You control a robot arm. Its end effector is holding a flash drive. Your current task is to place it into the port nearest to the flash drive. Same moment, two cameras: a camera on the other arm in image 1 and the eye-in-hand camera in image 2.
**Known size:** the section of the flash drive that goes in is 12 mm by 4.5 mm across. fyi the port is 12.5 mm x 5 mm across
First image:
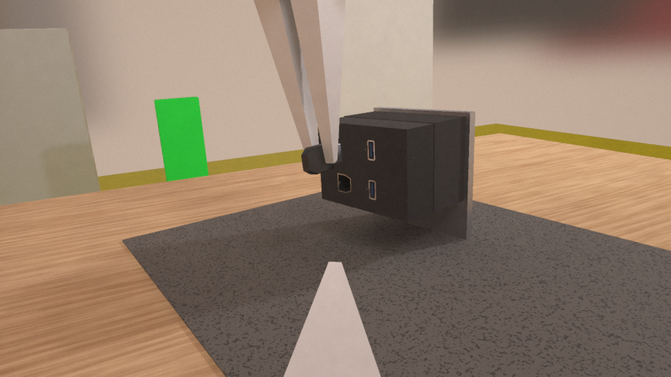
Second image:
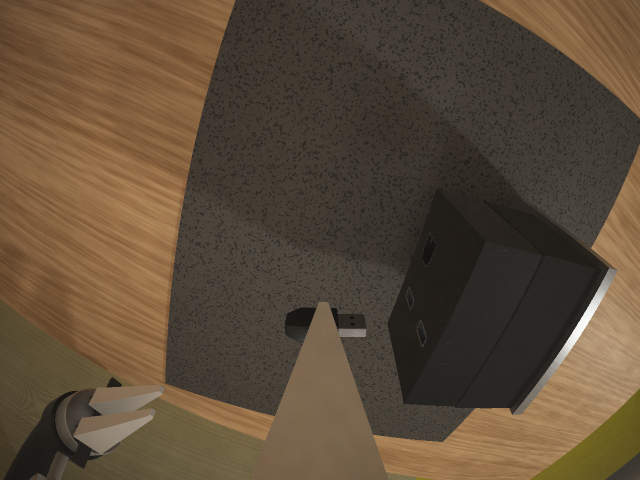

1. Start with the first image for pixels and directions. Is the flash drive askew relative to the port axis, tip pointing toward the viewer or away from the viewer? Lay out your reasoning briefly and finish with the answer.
Tip at (338, 152)
30 mm back along its center line: (309, 161)
If it were straight, that would be at (303, 160)
The difference has a component of 5.5 px toward the viewer
At about 0.98 px/mm, that's 5.5 / 0.98 = 5.6 mm
Its back end leans asin(5.6 / 30) = 11° that way, so its tip points away from the viewer
Answer: away

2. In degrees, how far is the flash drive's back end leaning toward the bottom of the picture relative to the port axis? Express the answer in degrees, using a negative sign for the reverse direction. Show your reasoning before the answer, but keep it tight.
Tip at (338, 152)
30 mm back along its center line: (309, 161)
If it were straight, that would be at (303, 160)
The difference has a component of 2.5 px toward the bottom of the picture
At about 1.63 px/mm, that's 2.5 / 1.63 = 1.5 mm
Its back end leans asin(1.5 / 30) = 3° that way, so its tip points toward the top of the picture
Answer: 3

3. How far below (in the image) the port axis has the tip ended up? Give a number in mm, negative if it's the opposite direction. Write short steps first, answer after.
Tip at (338, 152), port at (371, 150)
Gap along the axis ≈ 28.7 mm
Pushed straight in, it lands at (368, 145)
Its miss has a component of 5.1 px toward the top of the picture
Scale that way ≈ 1.43 px/mm
Offset = 5.1 / 1.43 = 3.6 mm
Answer: -3.6

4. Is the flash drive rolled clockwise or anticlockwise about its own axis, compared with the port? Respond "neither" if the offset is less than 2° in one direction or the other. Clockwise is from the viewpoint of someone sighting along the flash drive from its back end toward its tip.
anticlockwise

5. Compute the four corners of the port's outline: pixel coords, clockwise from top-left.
(368, 141), (373, 141), (374, 159), (368, 158)

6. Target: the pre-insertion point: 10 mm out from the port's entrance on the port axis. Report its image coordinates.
(361, 152)

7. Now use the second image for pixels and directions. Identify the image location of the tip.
(364, 325)

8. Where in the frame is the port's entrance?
(421, 333)

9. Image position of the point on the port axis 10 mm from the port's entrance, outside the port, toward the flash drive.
(401, 330)

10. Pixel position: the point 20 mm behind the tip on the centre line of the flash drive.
(319, 324)

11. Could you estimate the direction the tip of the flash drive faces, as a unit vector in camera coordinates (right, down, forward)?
[1.00, 0.02, 0.00]

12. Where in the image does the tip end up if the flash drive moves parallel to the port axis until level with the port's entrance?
(424, 334)

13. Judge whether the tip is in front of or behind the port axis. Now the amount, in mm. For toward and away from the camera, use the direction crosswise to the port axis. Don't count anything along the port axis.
in front, 3.8 mm

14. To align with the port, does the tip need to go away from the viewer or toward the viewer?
away

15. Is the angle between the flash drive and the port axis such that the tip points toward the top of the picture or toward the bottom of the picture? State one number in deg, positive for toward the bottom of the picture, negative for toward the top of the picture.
-9

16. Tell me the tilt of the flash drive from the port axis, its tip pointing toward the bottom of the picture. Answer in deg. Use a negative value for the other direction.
-9
